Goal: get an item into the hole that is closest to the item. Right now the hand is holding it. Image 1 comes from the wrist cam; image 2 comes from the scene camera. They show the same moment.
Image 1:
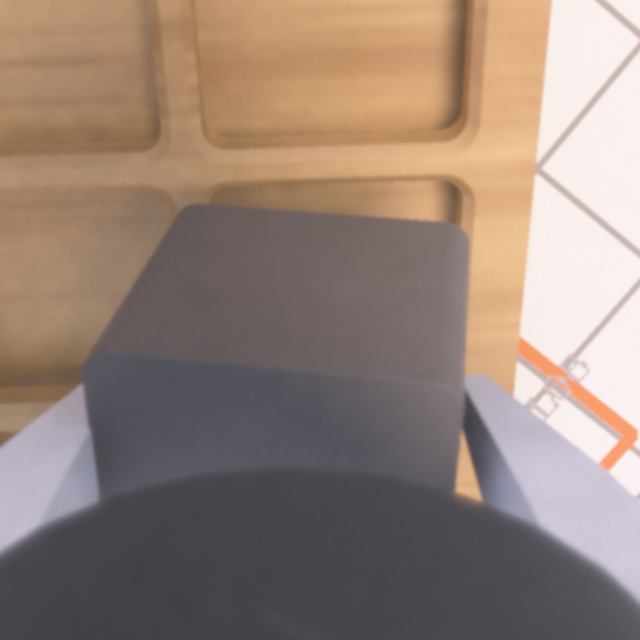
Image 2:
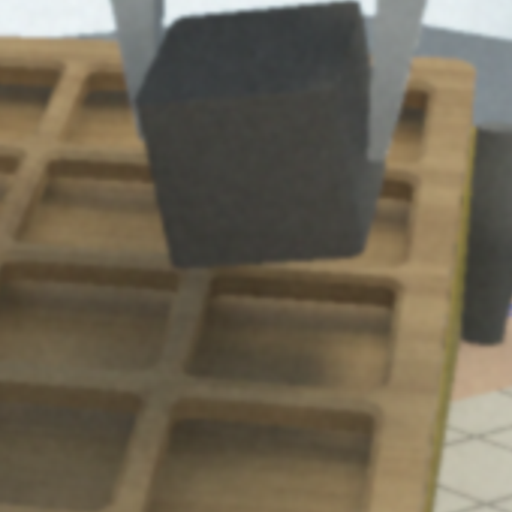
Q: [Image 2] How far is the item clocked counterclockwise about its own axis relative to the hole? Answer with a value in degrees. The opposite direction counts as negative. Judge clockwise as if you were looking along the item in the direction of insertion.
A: -2.0
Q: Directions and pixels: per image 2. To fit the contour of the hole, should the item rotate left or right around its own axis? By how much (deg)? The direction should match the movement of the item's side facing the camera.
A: 2.0° right
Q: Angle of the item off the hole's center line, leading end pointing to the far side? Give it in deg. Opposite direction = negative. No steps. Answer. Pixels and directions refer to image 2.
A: -1.0
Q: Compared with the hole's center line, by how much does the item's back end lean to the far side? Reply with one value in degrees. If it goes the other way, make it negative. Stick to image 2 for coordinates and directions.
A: +1.0
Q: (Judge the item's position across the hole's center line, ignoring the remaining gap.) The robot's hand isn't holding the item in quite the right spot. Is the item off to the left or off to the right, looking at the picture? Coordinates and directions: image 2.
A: It's off to the left.
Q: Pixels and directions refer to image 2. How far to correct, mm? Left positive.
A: -3 mm
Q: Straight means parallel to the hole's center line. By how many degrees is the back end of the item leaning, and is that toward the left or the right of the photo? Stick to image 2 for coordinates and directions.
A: 9.8°, toward the left.
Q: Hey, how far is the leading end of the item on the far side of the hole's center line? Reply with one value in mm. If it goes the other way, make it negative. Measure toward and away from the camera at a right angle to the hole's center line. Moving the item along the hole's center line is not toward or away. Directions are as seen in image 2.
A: +8
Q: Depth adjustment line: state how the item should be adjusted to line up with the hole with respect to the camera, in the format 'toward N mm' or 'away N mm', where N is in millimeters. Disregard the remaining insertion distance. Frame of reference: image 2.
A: toward 8 mm
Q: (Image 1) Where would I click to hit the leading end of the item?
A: (317, 338)
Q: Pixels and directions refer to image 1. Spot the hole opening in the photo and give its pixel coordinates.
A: (336, 300)
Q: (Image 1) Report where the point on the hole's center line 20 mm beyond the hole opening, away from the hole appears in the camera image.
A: (341, 358)
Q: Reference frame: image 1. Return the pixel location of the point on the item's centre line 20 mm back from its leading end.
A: (297, 412)
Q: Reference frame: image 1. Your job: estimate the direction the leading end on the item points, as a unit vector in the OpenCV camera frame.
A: [0.17, -0.50, 0.85]
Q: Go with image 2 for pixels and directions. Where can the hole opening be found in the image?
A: (292, 324)
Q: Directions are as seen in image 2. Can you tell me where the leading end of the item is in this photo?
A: (280, 213)
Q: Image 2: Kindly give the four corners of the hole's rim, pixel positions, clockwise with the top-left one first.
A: (211, 267), (398, 280), (380, 387), (180, 371)
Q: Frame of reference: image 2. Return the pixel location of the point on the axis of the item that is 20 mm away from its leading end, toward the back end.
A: (266, 137)
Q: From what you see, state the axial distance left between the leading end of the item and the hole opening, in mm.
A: 25
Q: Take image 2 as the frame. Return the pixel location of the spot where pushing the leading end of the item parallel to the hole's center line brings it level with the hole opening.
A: (279, 306)
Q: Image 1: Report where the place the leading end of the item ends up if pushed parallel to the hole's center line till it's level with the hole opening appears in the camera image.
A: (314, 265)
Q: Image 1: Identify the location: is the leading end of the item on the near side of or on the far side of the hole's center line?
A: Near side
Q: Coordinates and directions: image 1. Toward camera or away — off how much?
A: 8 mm toward the camera.
